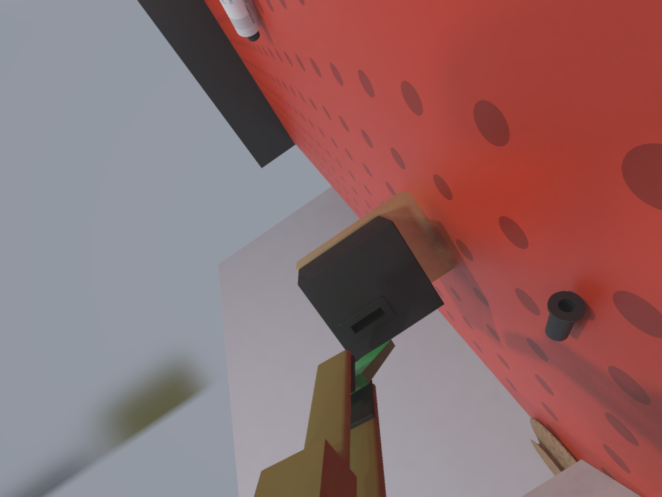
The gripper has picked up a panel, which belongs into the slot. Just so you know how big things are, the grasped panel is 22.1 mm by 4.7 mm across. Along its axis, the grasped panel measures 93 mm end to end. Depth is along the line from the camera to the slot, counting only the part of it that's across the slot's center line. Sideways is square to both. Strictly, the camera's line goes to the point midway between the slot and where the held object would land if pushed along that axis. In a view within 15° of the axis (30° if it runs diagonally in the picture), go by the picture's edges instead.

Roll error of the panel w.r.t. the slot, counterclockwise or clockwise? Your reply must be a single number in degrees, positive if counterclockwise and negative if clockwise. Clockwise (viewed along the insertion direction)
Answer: 0.6
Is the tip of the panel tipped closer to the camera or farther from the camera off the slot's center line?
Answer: farther
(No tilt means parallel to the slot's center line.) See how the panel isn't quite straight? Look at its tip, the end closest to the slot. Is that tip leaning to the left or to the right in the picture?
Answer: Right
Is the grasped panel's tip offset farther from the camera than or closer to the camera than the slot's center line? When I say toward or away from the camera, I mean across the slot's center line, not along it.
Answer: farther
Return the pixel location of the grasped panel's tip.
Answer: [378, 351]
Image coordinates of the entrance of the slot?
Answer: [367, 320]
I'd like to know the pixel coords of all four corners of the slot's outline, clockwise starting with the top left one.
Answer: [350, 326], [380, 306], [385, 314], [355, 334]
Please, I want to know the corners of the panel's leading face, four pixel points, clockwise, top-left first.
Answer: [362, 356], [391, 339], [395, 345], [366, 363]
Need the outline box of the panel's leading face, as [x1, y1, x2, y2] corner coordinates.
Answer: [362, 339, 395, 363]
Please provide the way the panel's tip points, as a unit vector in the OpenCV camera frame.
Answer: [0.28, 0.10, 0.95]
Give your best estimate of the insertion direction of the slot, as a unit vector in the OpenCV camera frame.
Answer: [-0.08, -0.20, 0.98]
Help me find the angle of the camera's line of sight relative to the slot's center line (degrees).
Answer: 24.3
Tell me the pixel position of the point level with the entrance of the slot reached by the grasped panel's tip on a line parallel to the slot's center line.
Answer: [374, 342]
